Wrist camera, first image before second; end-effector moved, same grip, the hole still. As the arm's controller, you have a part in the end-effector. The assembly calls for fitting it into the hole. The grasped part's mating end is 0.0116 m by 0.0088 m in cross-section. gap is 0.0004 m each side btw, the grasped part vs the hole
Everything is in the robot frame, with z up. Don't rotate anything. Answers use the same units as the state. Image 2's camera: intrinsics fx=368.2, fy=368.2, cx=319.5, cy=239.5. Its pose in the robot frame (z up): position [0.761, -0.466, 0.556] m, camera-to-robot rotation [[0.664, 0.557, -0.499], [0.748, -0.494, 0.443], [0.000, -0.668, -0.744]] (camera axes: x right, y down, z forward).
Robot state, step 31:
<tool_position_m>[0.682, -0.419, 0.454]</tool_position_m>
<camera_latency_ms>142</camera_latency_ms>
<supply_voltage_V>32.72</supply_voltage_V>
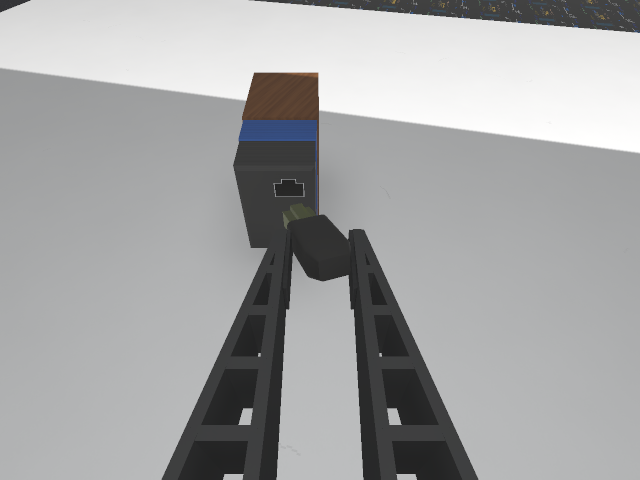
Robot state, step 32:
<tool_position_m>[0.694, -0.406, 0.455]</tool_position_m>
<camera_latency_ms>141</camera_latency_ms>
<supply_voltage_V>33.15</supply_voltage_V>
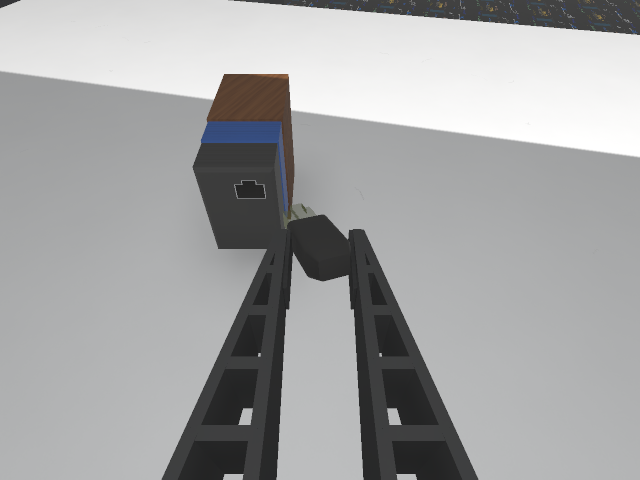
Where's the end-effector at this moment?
[0.694, -0.406, 0.455]
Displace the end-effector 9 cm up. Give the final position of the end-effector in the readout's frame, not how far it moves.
[0.694, -0.406, 0.545]
